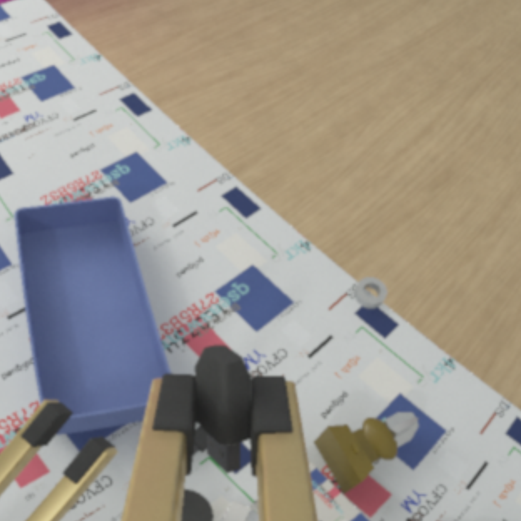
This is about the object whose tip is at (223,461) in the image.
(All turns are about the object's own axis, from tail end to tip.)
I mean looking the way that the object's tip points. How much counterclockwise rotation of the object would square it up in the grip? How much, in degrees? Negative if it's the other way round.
-30
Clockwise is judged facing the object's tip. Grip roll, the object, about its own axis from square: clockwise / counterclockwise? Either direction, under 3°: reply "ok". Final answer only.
Clockwise
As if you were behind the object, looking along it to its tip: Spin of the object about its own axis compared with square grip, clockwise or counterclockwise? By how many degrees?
Counterclockwise, 30°
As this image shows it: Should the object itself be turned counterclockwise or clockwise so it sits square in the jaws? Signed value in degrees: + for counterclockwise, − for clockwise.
-30
